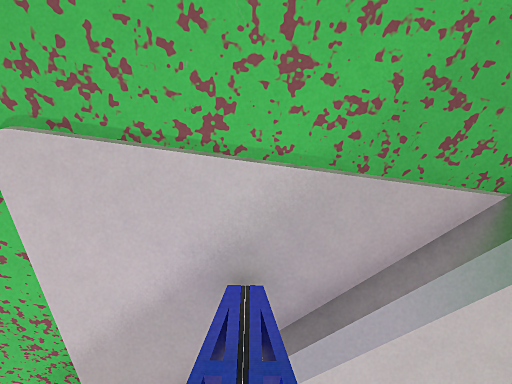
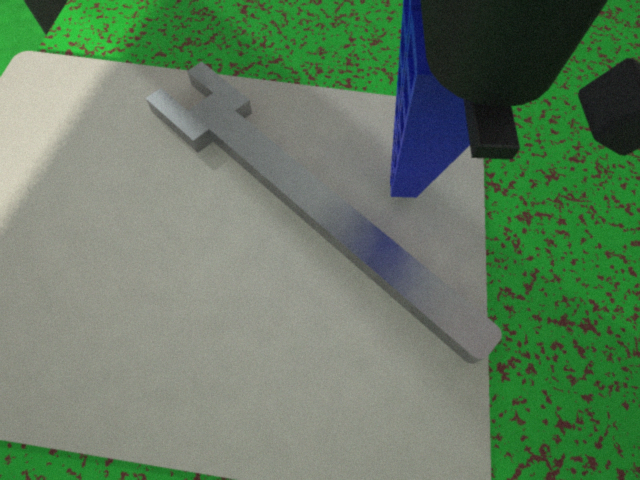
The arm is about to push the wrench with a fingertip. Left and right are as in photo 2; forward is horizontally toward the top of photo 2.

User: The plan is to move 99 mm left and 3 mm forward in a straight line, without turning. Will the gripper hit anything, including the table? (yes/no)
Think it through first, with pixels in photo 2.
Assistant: Path of the gripper's tip: [402, 188] to [229, 181]
Height above the table: 7 mm to 7 mm
After 33 mm, a finger hits the wrench at [332, 191].
Answer: yes
